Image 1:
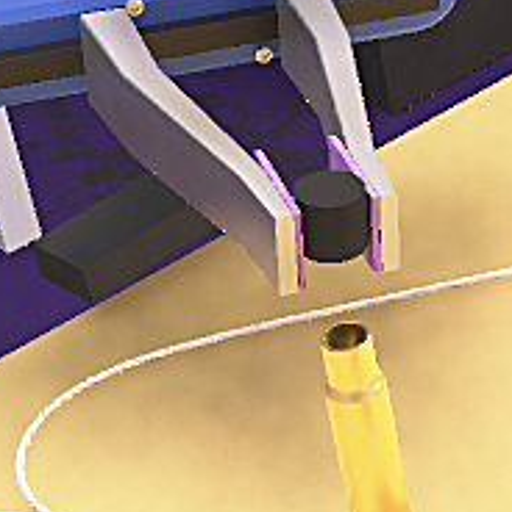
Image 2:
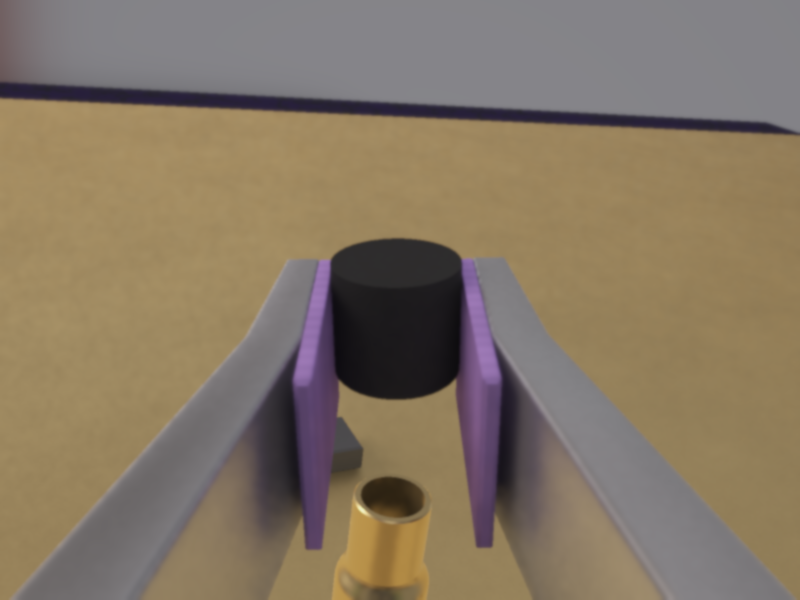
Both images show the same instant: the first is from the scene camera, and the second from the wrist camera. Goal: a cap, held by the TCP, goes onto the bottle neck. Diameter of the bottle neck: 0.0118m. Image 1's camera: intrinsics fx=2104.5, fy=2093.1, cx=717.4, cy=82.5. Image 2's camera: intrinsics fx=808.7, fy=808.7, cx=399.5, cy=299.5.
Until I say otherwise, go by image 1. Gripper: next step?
Tilt the cap's top 7 degrees left and 2 degrees closer to the camera, pivoting on its lower end. Shift the cap 1.3 mm left and 4.2 mm closer to the camera. Then guide it straight on.
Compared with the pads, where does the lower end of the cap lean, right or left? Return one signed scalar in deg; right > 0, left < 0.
0
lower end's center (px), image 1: [332, 244]
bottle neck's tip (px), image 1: [345, 336]
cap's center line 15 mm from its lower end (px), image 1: [329, 189]
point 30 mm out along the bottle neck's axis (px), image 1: [324, 233]
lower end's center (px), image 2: [397, 368]
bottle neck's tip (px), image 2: [393, 496]
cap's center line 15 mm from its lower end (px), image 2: [396, 263]
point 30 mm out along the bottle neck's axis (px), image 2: [418, 314]
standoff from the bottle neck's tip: 23.7 mm
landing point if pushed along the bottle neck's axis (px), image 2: [378, 511]
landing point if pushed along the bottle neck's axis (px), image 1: [348, 324]
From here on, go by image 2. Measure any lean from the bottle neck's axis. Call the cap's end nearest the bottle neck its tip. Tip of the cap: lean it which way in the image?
Left
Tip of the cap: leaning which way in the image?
Right
